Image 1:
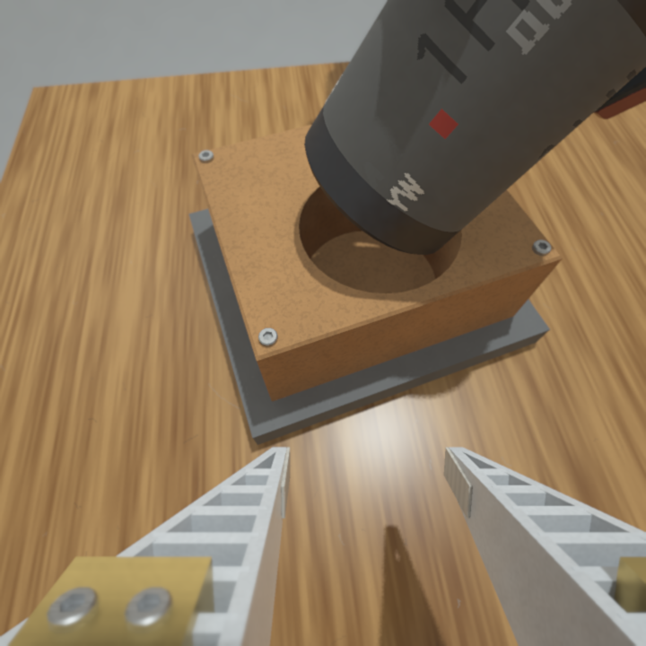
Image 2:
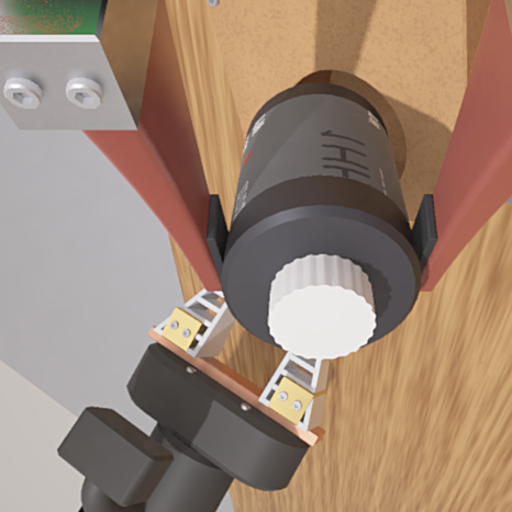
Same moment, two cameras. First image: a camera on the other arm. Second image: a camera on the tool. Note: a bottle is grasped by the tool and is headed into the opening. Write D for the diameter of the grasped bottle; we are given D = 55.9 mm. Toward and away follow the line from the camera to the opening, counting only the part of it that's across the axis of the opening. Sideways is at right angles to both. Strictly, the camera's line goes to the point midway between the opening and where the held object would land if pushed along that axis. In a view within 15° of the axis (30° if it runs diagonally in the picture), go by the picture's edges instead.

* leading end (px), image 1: (375, 191)
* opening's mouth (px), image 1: (379, 225)
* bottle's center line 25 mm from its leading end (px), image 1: (430, 125)
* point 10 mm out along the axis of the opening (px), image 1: (383, 204)
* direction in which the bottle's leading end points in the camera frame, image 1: [-0.53, 0.52, 0.67]
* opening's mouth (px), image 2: (342, 139)
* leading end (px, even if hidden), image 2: (316, 150)
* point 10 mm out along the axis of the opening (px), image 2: (329, 151)
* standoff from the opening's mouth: 15 mm
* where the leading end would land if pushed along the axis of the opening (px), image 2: (336, 134)
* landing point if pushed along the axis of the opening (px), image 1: (370, 222)
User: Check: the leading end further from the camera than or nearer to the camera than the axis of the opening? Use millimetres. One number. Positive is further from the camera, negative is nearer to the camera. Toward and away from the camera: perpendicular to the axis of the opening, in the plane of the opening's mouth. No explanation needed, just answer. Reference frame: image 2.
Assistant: 0
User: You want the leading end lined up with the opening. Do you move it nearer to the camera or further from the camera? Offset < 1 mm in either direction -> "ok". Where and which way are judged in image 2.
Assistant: ok
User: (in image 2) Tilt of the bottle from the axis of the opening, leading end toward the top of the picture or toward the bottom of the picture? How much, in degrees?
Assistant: 22° up
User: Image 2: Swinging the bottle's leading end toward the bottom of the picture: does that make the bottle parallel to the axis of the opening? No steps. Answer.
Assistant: yes
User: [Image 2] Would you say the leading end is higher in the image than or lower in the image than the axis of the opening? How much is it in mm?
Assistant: 3 mm higher
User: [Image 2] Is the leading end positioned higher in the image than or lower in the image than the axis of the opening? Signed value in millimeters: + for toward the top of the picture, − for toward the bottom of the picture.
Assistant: +3
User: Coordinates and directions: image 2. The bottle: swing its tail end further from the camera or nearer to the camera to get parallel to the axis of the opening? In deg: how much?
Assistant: 26° further
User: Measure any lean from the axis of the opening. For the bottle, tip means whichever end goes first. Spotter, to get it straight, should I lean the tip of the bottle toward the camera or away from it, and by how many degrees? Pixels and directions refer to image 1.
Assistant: Away from the camera, 17°
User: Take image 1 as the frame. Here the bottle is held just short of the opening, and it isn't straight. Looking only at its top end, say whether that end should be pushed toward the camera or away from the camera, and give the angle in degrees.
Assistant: Toward the camera, 17°
